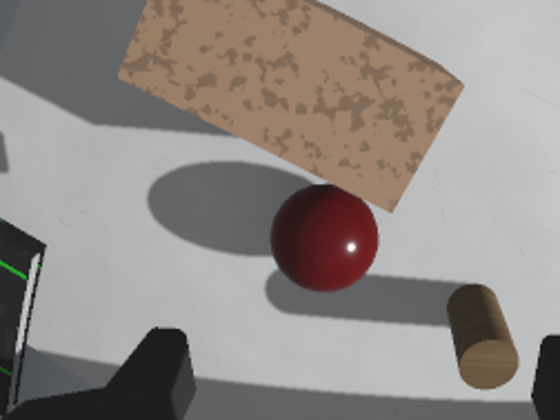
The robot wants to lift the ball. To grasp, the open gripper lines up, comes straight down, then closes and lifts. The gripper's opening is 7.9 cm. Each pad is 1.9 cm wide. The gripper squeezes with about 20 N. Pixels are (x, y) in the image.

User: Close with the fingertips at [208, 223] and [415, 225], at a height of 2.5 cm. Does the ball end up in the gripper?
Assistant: Yes.
